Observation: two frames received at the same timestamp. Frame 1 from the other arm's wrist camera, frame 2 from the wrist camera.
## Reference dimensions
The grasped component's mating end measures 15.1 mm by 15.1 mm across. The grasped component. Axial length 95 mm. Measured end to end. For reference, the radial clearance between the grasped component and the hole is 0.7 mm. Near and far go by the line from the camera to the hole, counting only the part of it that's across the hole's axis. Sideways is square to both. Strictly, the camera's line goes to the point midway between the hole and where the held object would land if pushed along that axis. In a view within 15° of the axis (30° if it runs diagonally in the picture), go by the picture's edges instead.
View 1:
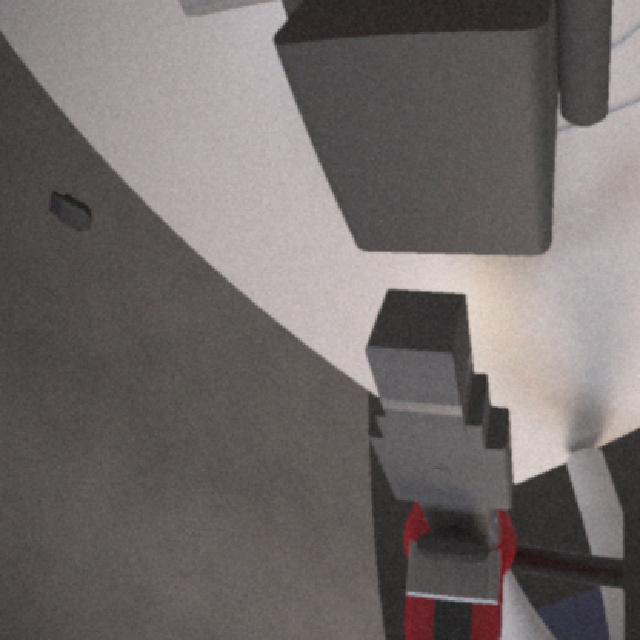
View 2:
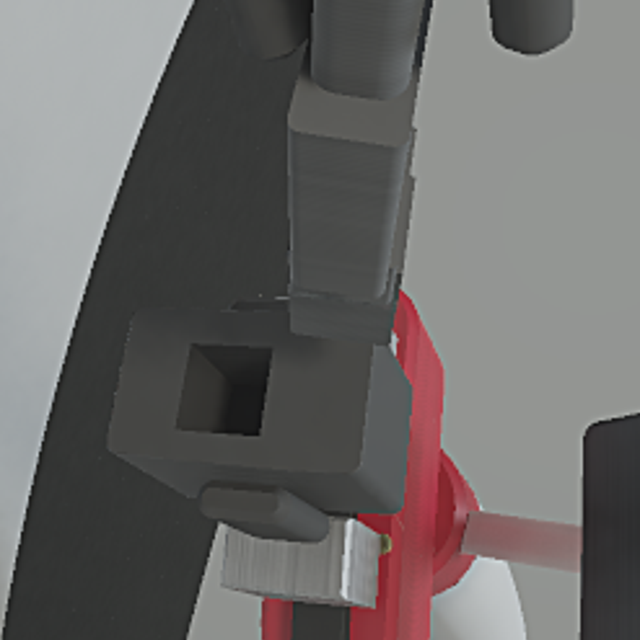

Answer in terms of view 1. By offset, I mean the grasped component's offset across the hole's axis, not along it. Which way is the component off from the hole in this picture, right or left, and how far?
Left, 18.3 mm

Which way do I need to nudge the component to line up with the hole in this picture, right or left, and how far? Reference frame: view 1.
Right, 18.3 mm

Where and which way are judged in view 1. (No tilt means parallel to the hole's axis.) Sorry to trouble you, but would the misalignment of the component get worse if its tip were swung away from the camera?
Yes

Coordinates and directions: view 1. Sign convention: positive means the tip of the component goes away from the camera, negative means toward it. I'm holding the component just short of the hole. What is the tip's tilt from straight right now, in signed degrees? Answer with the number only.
14

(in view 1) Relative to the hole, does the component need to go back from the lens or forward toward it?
Back from the lens, 21.7 mm.

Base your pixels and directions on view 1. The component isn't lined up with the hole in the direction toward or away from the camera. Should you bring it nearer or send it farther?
Farther

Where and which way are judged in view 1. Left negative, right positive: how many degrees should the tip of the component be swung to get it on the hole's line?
-8°
